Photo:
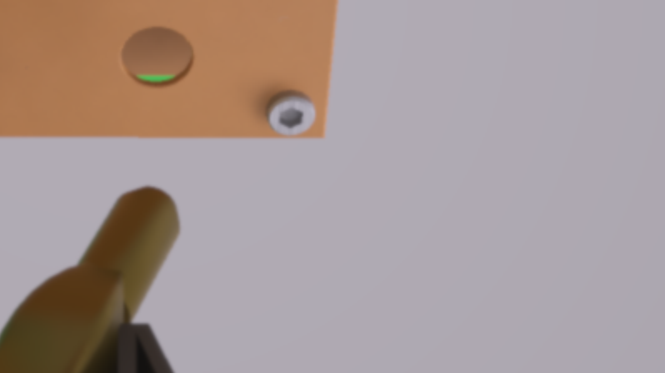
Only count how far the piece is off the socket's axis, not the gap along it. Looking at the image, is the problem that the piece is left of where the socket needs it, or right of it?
It's left of it.
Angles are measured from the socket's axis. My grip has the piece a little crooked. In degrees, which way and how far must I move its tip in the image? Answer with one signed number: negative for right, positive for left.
22°
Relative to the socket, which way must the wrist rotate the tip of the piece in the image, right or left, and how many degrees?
Left, 22 degrees
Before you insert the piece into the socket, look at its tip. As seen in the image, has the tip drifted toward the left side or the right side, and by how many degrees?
The right side, 22 degrees
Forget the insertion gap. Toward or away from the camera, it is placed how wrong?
Too far away from the camera
